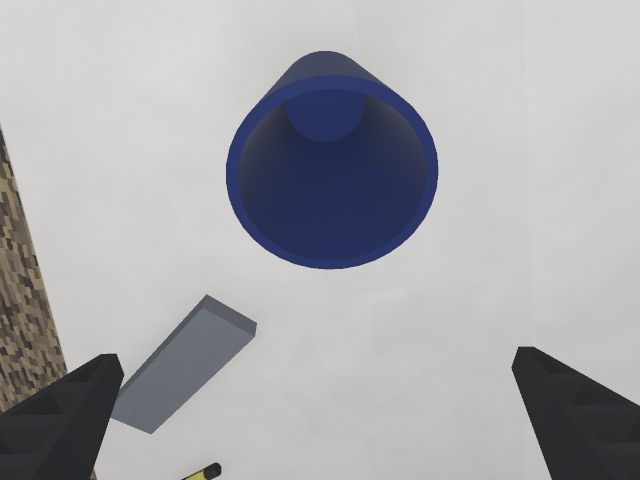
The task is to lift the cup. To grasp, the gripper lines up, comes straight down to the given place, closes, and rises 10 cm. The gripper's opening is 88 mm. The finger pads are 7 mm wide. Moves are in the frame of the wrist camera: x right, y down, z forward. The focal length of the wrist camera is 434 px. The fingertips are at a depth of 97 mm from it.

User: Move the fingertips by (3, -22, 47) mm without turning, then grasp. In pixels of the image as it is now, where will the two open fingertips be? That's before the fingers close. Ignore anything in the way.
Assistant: (194, 258) and (460, 253)

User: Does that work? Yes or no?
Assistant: No

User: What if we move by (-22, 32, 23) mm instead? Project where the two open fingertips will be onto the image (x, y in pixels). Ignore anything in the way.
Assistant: (80, 455) and (399, 449)
